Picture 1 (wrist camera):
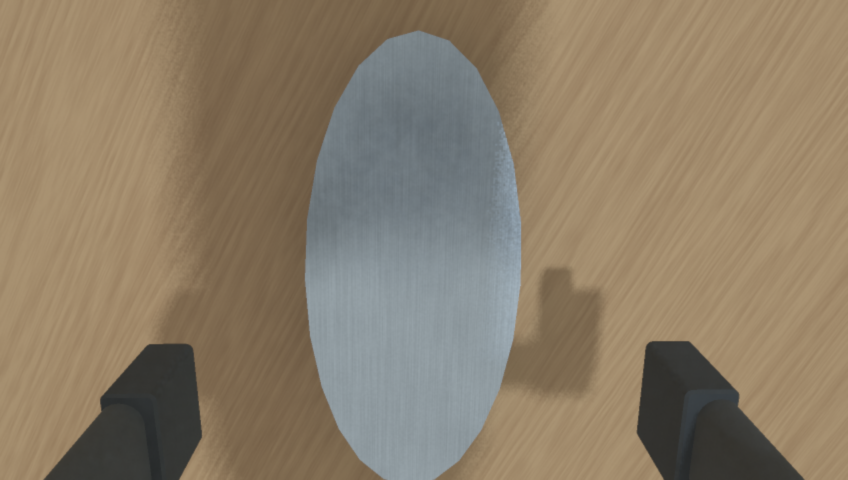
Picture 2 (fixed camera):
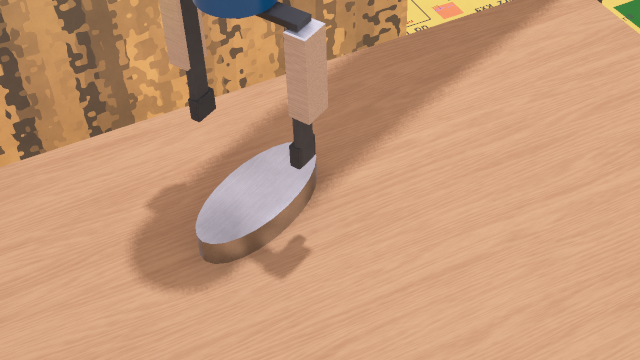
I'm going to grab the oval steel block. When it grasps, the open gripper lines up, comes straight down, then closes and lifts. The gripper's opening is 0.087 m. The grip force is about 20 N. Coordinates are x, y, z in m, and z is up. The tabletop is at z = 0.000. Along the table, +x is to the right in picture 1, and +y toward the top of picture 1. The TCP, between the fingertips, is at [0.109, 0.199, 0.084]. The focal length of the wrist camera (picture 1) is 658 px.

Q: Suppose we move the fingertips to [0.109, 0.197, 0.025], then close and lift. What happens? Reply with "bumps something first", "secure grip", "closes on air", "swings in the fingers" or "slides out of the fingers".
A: closes on air

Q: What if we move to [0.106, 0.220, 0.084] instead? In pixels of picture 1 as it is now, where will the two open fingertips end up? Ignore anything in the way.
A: [172, 292] and [635, 290]
